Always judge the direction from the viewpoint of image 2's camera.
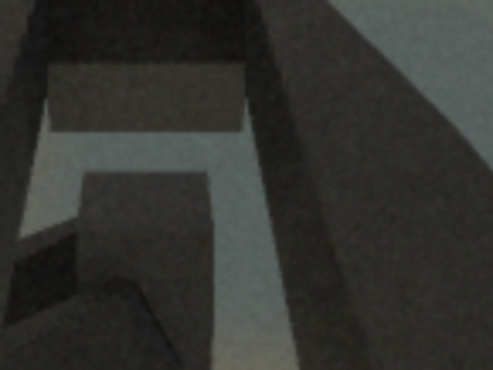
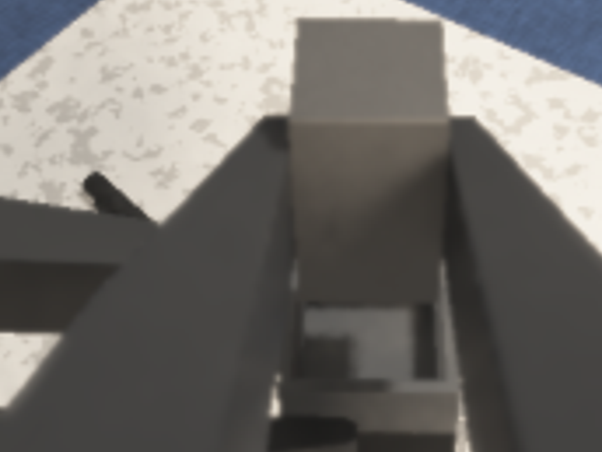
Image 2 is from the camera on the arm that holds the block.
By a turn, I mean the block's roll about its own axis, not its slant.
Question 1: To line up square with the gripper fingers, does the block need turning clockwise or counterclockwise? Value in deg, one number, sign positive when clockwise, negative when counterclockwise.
0

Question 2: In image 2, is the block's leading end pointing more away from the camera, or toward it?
away
